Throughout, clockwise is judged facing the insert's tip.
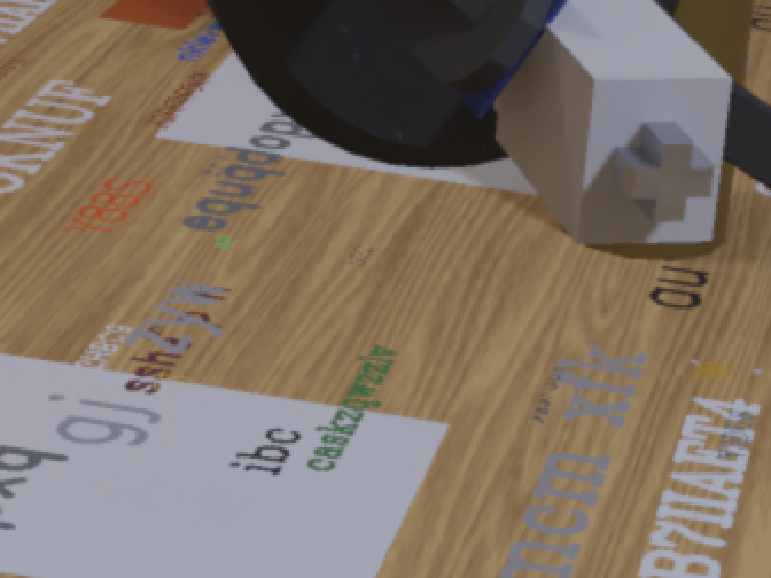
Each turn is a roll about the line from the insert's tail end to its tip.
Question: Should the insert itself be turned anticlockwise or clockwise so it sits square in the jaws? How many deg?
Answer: clockwise, 32 deg
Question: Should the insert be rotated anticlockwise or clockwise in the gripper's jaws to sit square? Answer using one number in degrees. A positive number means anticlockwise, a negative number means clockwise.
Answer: -32
